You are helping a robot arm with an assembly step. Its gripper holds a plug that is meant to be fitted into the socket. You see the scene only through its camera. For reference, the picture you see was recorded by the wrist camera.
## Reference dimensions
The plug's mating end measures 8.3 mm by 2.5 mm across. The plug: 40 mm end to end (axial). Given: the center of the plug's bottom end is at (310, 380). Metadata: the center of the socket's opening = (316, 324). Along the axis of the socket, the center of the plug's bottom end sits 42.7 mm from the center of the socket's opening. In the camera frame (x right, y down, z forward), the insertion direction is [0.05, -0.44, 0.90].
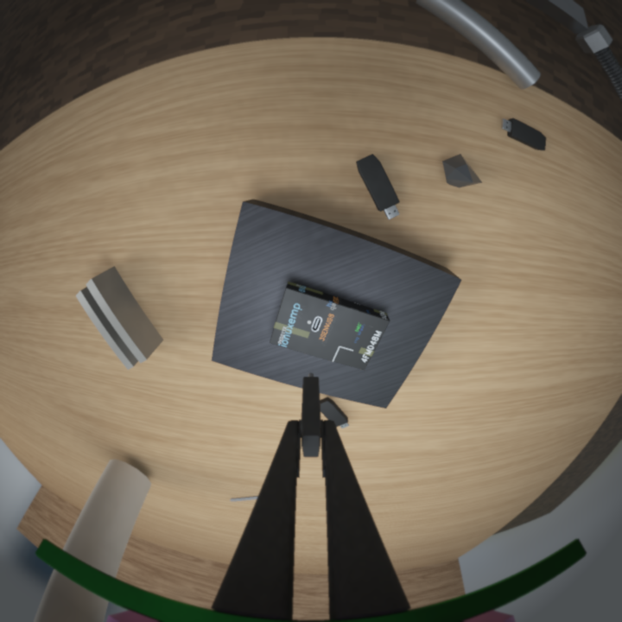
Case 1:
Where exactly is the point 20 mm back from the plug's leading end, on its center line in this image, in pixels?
(310, 408)

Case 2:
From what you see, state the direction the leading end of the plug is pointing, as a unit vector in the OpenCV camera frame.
[0.00, -0.33, 0.94]

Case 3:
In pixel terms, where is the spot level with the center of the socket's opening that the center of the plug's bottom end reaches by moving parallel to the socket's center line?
(314, 331)

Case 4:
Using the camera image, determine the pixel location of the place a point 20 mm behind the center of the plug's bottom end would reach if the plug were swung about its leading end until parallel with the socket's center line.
(308, 413)

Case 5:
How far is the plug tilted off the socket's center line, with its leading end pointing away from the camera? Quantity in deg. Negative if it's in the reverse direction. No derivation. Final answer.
7

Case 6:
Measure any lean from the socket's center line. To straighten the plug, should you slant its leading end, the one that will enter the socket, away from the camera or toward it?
toward

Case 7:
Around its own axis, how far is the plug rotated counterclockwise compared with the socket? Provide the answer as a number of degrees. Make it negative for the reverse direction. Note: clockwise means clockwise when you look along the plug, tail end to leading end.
18

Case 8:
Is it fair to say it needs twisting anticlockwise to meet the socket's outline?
No

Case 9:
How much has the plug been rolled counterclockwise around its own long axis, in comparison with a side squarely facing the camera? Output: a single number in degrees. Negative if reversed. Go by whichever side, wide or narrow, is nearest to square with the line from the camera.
0

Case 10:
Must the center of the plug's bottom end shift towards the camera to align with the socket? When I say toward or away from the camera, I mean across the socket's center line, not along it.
yes

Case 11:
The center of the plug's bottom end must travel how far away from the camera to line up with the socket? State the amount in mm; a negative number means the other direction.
-5

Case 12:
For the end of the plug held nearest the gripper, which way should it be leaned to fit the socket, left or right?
left

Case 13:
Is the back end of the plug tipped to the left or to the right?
right
